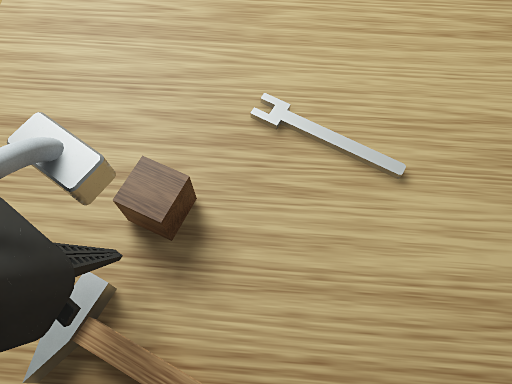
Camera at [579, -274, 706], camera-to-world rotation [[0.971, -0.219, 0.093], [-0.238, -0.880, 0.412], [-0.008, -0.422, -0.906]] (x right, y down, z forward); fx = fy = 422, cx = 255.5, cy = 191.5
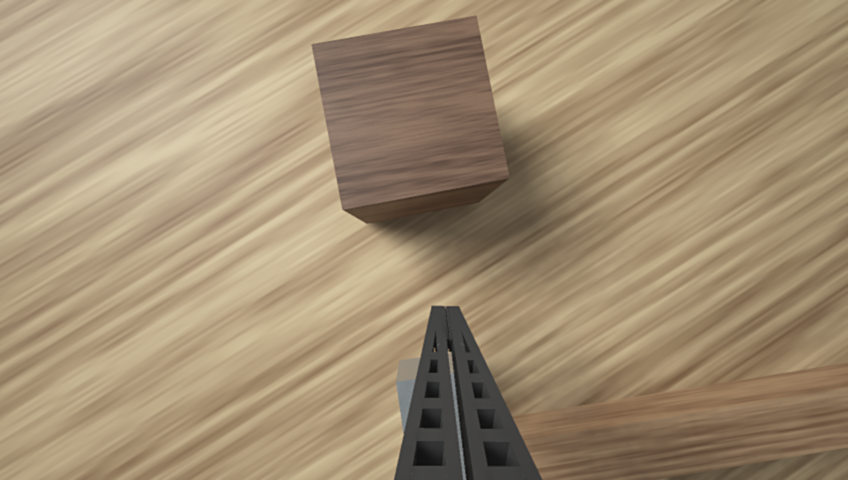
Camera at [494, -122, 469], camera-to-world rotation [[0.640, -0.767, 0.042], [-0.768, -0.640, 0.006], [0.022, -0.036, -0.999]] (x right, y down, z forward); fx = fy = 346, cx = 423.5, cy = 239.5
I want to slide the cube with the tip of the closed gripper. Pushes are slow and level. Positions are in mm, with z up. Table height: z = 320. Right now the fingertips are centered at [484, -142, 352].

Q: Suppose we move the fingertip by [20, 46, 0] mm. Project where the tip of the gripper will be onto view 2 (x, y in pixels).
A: [377, 179]

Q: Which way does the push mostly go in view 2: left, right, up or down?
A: up

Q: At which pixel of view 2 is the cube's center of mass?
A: [411, 138]

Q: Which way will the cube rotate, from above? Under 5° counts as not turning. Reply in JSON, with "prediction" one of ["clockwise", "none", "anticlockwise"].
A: {"prediction": "clockwise"}

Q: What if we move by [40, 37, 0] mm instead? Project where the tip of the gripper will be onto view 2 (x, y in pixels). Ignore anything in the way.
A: [435, 152]

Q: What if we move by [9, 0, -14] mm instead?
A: [457, 286]

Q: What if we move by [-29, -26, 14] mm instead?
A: [454, 456]

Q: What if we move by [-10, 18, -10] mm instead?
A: [387, 297]
